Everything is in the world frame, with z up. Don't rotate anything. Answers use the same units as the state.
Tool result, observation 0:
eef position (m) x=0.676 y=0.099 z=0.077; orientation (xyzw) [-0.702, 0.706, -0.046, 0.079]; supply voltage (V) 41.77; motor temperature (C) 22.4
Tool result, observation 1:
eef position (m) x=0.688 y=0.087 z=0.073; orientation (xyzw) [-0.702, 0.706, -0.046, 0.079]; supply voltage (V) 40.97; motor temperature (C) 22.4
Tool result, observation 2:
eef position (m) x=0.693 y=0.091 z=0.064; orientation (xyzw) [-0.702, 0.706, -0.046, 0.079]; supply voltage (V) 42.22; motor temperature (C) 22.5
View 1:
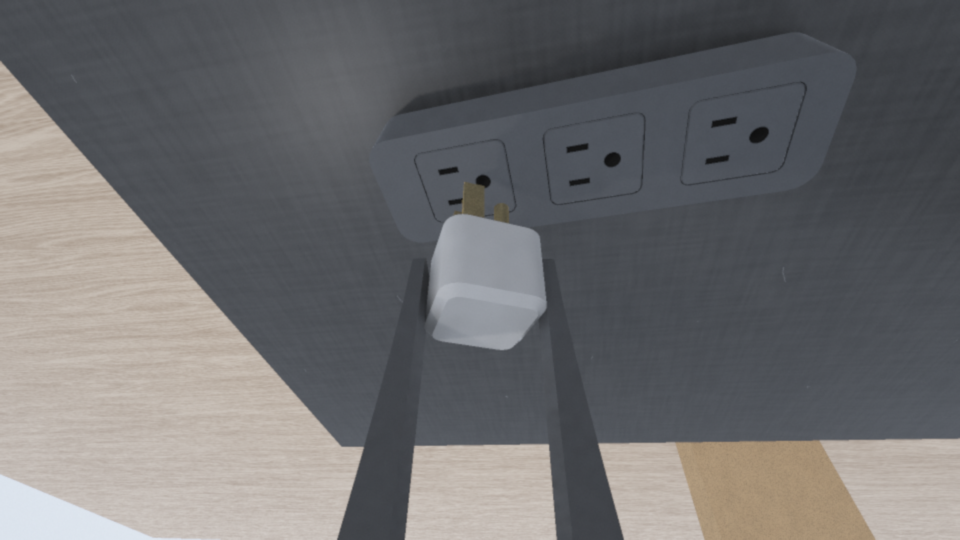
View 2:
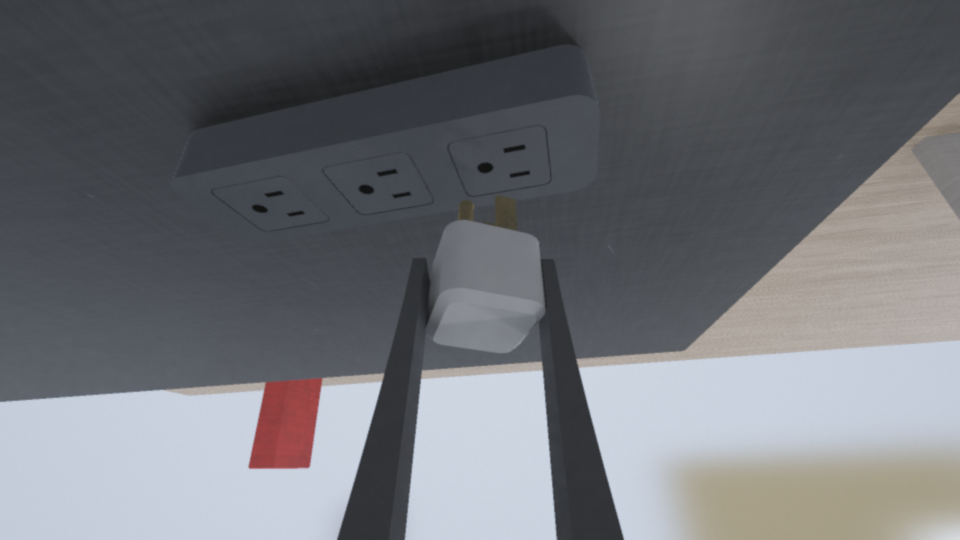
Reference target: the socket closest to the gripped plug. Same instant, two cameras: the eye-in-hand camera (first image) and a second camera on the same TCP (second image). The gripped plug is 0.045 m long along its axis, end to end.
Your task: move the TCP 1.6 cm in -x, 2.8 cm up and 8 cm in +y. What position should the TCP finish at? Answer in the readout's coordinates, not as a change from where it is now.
x=0.677 y=0.171 z=0.092

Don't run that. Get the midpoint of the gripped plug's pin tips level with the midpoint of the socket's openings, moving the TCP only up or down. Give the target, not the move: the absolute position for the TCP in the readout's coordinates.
x=0.693 y=0.091 z=0.048

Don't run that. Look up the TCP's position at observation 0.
x=0.676 y=0.099 z=0.077
